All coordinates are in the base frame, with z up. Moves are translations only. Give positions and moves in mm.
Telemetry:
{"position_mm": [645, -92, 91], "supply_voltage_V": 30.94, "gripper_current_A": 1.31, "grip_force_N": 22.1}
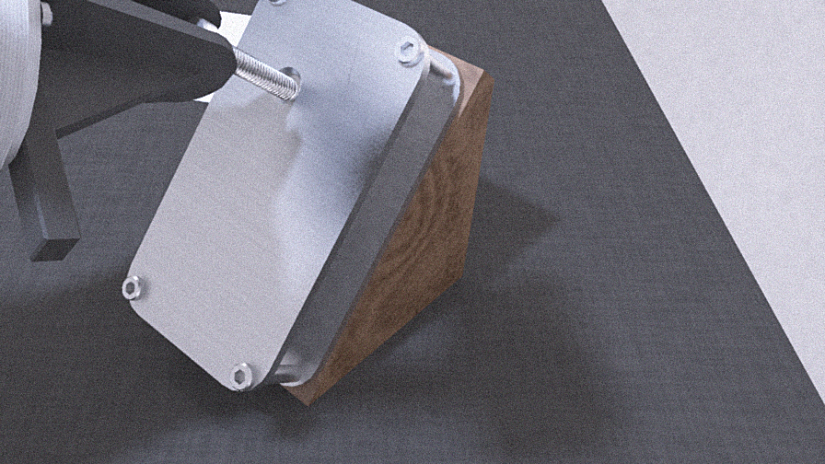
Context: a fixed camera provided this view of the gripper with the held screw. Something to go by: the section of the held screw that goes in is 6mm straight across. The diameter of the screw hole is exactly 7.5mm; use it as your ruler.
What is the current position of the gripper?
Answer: [645, -92, 91]
